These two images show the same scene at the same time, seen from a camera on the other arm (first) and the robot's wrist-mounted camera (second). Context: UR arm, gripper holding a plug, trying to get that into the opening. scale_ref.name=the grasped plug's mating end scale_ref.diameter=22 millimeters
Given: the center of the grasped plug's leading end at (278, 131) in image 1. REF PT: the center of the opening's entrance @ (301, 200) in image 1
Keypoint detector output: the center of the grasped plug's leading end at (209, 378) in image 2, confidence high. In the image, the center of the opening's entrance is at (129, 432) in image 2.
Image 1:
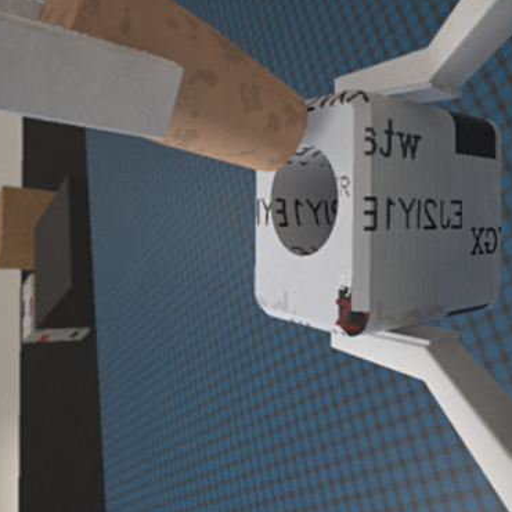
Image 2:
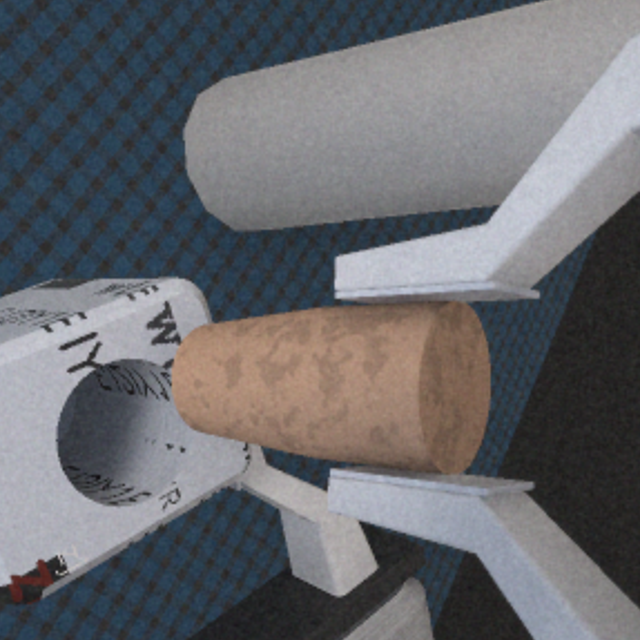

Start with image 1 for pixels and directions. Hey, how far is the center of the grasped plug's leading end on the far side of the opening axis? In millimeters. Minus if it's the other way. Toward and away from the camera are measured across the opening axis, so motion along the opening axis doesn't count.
+4.8

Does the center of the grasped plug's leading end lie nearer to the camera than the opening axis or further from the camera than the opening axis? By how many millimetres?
Further, 4.8 mm

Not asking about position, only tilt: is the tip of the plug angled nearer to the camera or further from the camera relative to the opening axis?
Further

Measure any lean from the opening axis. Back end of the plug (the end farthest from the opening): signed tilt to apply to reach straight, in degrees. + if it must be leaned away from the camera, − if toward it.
2°

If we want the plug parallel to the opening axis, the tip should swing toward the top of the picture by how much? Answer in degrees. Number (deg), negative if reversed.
+16

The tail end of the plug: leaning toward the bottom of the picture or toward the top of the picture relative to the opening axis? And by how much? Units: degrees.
Up, 16 deg
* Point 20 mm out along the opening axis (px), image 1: (211, 197)
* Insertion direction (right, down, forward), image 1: [0.73, 0.02, 0.69]
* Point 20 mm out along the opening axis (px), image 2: (202, 451)
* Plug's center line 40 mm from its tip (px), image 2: (438, 387)
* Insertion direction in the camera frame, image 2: [-0.71, -0.08, 0.70]
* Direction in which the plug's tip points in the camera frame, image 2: [-0.87, -0.03, 0.49]
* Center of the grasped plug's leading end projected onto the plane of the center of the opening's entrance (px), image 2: (197, 376)
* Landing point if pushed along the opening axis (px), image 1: (292, 134)

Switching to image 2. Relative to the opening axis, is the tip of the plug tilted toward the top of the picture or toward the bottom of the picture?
Down

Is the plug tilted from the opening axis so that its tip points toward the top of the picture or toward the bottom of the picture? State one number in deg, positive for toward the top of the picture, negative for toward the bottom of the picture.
-6
